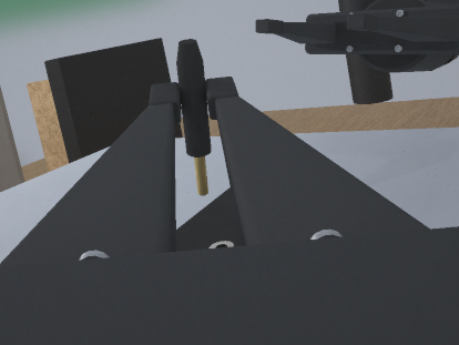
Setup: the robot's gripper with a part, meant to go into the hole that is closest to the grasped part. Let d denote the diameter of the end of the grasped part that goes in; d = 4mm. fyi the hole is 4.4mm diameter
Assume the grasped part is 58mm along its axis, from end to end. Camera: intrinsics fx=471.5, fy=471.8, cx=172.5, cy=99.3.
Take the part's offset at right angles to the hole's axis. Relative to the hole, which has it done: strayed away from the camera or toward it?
away
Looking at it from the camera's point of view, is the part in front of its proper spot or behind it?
behind
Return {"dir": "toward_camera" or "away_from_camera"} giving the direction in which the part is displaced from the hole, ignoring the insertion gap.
{"dir": "away_from_camera"}
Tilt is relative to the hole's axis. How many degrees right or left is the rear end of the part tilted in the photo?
5° right.
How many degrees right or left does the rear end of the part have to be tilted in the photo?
5° left.
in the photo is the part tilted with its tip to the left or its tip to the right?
left
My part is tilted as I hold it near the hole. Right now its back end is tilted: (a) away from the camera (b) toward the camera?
b
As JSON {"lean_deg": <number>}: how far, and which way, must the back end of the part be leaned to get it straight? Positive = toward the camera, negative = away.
{"lean_deg": -15}
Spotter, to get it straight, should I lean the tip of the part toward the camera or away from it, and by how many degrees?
Toward the camera, 15°
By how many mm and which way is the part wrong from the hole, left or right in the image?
3 mm left
